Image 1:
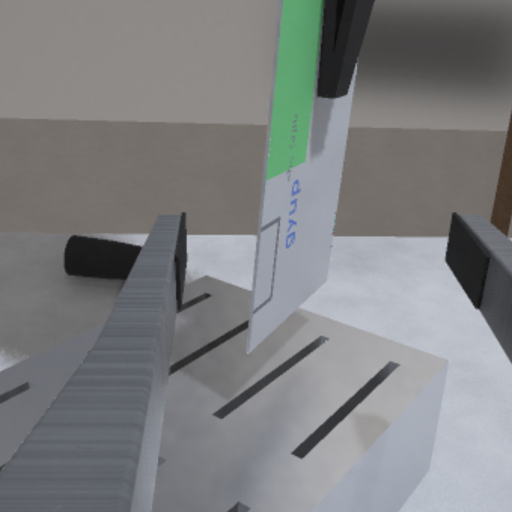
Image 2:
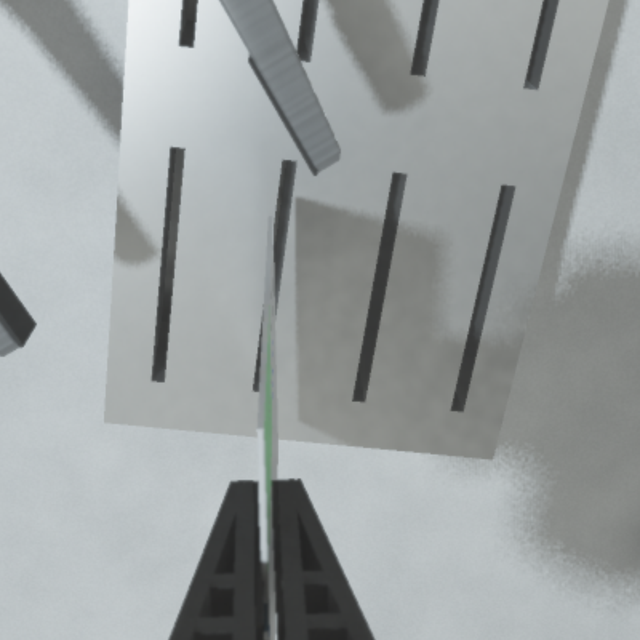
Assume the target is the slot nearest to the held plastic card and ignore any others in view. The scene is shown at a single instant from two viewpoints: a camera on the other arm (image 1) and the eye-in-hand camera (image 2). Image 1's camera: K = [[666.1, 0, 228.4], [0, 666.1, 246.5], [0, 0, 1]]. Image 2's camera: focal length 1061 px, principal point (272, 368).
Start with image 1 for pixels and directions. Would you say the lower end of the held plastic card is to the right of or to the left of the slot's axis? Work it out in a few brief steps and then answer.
Tip at (291, 312), slot at (277, 372)
Gap along the axis ≈ 17.0 mm
Pushed straight in, it lands at (286, 364)
Its miss has a component of 8.9 px to the right
Scale that way ≈ 3.44 px/mm
Offset = 8.9 / 3.44 = 2.6 mm
Answer: right
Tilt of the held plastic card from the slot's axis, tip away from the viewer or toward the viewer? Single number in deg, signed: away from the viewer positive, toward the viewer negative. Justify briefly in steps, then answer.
If it were straight, the held plastic card would be seen about 64° from end-on
It's seen about 63° from end-on
Its rear end leans 64 - 63 = 1° toward the viewer, so its tip points away from the viewer
Answer: +1
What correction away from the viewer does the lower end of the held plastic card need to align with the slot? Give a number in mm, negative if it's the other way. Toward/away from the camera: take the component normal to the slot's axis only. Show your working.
Image 1: tip at (291, 312), slot at (277, 372)
Image 2: tip at (273, 336), slot at (273, 282)
Let g be the gap along the axis, d the offset away from image 1's camera, and s the offset to the right in image 1
s ≈ 2.6 mm
In image 1 it looks 17.1 mm out along the axis: 0.85 g + 0.52 d = 17.1
In image 2 it looks 11.6 mm out along the axis: 0.38 g + 0.87 d + 0.32 s = 11.6
Solving: g = 17.1 mm, d = 4.9 mm
Answer: -4.9
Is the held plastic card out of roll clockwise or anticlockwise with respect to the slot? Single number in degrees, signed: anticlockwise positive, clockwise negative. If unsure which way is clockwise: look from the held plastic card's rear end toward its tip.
+8
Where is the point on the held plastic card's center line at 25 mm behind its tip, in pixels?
(300, 231)
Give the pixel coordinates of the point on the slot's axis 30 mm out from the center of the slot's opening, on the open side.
(284, 277)
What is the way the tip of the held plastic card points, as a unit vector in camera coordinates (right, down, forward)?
[-0.07, 0.92, 0.37]
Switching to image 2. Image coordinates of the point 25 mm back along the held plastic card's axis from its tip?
(271, 392)
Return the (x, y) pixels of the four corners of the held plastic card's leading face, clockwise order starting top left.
(268, 222), (273, 222), (278, 440), (274, 440)
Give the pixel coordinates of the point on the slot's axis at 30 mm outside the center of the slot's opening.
(277, 338)
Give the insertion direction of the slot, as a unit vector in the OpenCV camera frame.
[-0.02, -0.45, 0.89]
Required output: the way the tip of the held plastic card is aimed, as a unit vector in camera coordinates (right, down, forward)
[0.01, -0.45, 0.89]
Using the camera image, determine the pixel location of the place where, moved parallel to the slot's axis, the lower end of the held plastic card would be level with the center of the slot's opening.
(271, 305)
